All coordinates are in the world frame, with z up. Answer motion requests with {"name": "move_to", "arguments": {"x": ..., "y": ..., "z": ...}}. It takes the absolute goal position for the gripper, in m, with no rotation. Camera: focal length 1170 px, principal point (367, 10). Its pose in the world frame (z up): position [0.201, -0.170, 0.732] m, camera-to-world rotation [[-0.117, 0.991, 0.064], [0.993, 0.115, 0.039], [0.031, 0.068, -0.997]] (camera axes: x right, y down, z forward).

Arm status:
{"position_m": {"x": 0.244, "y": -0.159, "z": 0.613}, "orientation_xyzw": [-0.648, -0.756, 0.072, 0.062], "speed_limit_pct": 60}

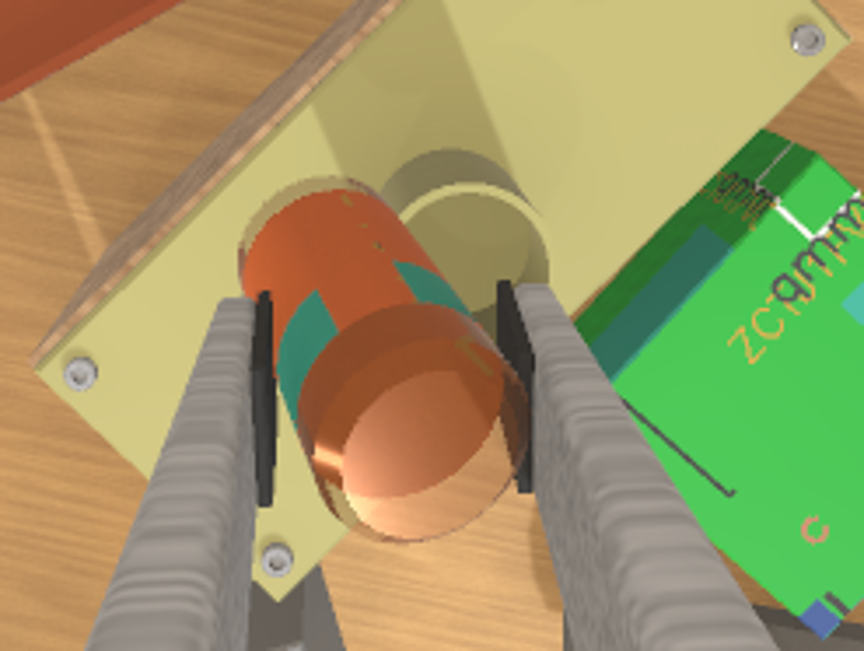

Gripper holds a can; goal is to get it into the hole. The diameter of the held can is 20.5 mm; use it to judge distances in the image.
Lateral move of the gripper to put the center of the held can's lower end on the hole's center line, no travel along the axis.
{"name": "move_to", "arguments": {"x": 0.248, "y": -0.138, "z": 0.613}}

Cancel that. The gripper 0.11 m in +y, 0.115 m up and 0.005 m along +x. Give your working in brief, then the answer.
Now at {"x": 0.244, "y": -0.159, "z": 0.613}
Move by {"x": 0.005, "y": 0.110, "z": 0.115}
x: 0.244 + 0.005 = 0.249
y: -0.159 + 0.110 = -0.049
z: 0.613 + 0.115 = 0.728
So: {"name": "move_to", "arguments": {"x": 0.249, "y": -0.049, "z": 0.728}}
